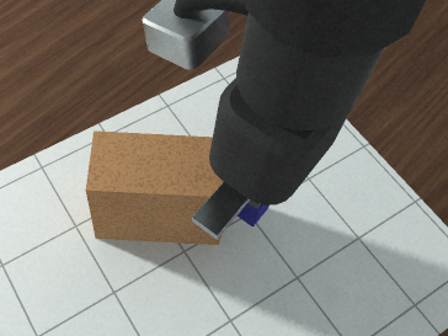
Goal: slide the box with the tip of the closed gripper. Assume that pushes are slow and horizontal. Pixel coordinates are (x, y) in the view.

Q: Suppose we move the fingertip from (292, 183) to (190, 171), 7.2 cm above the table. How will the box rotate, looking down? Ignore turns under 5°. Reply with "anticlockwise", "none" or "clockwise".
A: none
